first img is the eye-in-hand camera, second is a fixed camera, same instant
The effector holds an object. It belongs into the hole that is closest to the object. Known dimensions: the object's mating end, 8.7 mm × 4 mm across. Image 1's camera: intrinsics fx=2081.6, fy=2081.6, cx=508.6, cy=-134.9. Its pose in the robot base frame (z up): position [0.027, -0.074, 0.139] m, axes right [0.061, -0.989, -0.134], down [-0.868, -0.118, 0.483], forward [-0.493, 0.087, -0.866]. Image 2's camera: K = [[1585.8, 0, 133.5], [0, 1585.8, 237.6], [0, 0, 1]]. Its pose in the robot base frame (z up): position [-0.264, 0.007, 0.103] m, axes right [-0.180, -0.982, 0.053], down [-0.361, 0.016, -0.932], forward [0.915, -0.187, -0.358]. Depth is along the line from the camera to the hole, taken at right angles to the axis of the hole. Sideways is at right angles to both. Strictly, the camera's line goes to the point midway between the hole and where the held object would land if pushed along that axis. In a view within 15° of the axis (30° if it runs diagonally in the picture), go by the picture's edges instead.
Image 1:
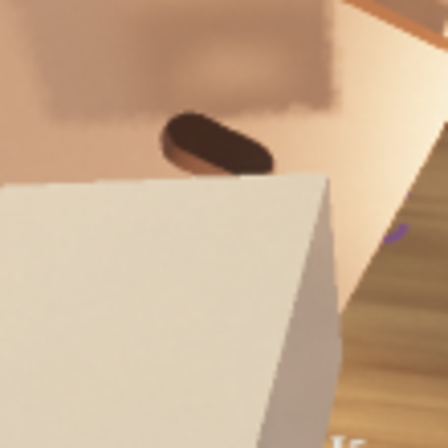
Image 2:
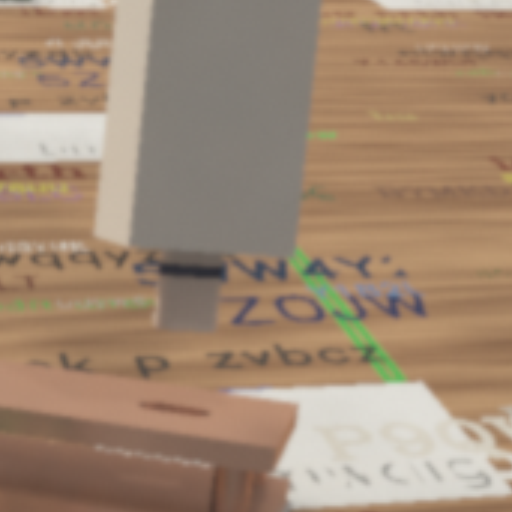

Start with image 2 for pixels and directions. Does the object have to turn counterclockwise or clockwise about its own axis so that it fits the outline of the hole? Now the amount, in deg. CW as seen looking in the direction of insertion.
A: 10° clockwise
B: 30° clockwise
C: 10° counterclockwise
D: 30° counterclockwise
B
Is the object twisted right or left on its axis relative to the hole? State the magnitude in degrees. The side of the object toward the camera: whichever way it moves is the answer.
30° right
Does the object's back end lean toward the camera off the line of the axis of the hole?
no
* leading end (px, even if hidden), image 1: (198, 211)
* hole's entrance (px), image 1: (217, 154)
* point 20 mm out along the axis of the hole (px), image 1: (177, 264)
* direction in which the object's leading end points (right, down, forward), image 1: [0.02, -0.23, 0.97]
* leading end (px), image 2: (185, 329)
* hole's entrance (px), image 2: (174, 409)
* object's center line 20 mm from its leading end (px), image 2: (200, 179)
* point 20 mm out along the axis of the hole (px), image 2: (191, 261)
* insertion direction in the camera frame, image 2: [-0.11, 0.99, 0.10]
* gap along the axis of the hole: 10.9 mm
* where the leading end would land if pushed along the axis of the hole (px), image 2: (176, 409)
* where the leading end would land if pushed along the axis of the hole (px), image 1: (219, 154)
